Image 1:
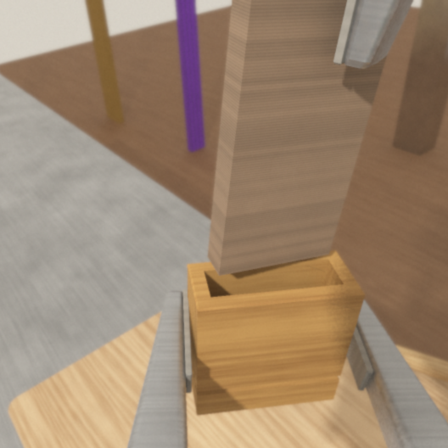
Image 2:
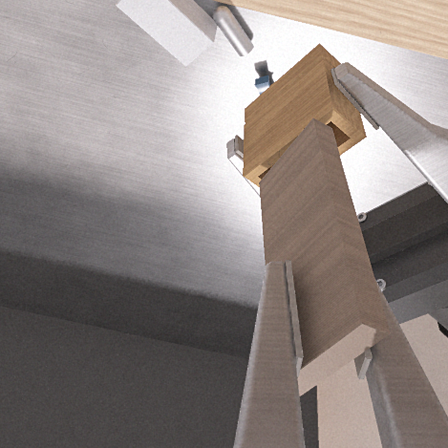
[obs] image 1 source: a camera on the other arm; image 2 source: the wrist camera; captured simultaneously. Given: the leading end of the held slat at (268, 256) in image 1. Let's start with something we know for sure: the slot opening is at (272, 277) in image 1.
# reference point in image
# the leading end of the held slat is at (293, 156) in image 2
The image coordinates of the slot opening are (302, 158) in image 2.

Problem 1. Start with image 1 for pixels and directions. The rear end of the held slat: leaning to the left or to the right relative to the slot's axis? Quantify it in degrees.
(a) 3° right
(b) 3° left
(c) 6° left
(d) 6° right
a
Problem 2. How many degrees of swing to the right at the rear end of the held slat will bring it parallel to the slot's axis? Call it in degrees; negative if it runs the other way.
-3
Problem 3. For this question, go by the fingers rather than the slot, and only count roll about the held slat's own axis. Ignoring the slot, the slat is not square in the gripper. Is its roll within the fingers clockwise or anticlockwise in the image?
Clockwise
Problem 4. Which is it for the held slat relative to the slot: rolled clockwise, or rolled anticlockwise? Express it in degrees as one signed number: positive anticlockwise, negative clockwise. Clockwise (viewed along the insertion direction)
12
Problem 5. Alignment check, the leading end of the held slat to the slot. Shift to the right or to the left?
Right
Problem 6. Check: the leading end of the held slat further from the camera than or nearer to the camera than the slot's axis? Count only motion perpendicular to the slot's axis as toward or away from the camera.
Further
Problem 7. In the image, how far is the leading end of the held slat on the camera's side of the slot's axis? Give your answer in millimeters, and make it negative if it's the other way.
-3.9
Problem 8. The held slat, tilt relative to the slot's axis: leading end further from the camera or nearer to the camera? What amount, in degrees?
Nearer, 1°
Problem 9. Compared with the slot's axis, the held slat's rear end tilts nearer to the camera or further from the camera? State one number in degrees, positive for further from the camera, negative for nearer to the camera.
1
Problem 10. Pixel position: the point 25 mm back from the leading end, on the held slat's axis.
(288, 156)
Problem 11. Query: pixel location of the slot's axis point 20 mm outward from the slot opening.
(282, 201)
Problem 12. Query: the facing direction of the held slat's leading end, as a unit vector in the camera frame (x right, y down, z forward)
[-0.03, 0.82, 0.57]
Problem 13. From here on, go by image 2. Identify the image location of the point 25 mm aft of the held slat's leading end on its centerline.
(303, 214)
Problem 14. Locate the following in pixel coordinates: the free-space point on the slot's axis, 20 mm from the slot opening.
(307, 204)
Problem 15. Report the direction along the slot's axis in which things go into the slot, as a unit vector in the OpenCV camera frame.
[0.06, -0.68, 0.73]
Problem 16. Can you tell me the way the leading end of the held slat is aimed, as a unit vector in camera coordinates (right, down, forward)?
[0.03, -0.65, 0.76]
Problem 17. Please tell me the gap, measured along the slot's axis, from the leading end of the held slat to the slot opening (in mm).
2.7 mm
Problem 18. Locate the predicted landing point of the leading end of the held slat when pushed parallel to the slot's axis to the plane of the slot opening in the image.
(293, 150)
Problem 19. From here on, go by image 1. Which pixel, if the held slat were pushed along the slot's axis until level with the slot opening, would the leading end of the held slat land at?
(267, 265)
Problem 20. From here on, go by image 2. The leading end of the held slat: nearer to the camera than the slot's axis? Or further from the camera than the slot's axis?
Nearer
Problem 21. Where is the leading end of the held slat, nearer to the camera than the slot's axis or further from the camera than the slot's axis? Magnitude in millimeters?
Nearer, 3.4 mm
